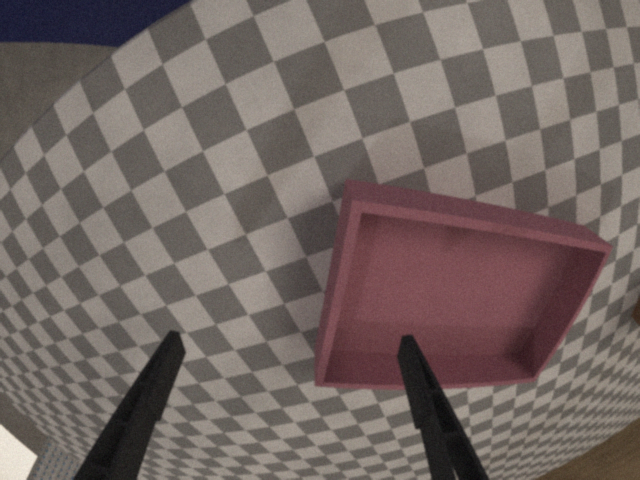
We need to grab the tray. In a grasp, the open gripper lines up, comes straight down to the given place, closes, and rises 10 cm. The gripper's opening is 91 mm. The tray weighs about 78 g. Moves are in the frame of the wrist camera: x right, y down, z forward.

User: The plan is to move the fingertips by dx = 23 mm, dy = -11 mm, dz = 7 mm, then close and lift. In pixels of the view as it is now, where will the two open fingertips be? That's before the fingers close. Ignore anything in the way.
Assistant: [236, 316] and [445, 314]

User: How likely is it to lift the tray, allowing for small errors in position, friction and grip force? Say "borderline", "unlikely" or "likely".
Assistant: borderline
